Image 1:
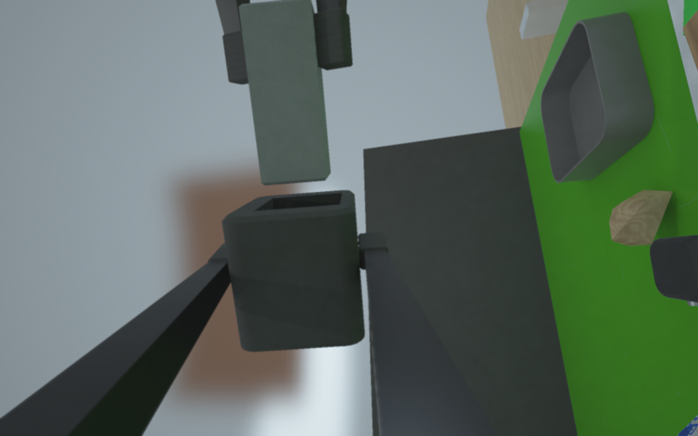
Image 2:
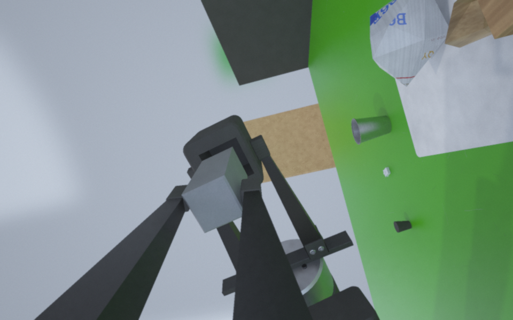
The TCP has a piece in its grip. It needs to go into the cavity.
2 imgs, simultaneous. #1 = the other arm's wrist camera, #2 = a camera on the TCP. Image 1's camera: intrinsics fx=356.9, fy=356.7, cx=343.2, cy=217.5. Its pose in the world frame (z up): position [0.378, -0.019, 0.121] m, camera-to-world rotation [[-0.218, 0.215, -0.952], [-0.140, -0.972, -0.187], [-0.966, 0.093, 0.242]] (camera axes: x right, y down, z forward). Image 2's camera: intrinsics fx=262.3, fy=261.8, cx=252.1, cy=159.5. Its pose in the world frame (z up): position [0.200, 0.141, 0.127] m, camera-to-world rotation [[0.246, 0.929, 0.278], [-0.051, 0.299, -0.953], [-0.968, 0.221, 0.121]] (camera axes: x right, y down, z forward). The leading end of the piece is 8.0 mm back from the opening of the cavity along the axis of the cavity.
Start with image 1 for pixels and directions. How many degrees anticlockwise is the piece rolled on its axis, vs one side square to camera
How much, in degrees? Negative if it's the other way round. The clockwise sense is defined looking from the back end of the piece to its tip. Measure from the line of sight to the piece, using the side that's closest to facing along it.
-8.7

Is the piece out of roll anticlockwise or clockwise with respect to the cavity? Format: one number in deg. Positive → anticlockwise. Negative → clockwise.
0.0

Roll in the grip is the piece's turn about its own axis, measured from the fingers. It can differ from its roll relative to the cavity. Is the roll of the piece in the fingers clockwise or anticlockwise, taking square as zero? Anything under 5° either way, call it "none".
Anticlockwise

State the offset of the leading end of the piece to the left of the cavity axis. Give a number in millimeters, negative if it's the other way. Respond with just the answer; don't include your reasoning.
0
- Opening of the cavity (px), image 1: (302, 201)
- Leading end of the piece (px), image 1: (299, 180)
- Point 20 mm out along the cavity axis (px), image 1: (296, 147)
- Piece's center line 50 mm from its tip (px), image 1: (284, 37)
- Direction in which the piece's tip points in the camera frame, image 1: [0.08, 0.98, 0.20]
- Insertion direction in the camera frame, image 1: [0.08, 0.98, 0.20]
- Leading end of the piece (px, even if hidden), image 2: (225, 168)
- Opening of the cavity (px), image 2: (226, 164)
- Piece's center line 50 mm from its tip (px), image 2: (216, 199)
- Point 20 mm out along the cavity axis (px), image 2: (224, 173)
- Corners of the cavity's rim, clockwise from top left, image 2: (198, 155), (235, 137), (254, 173), (218, 190)
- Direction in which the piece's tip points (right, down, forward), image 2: [-0.01, -0.28, 0.96]
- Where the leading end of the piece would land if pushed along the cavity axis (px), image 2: (226, 164)
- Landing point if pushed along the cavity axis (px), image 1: (301, 201)

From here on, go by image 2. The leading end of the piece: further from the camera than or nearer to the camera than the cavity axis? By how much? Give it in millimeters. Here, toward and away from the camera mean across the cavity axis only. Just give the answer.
0 mm
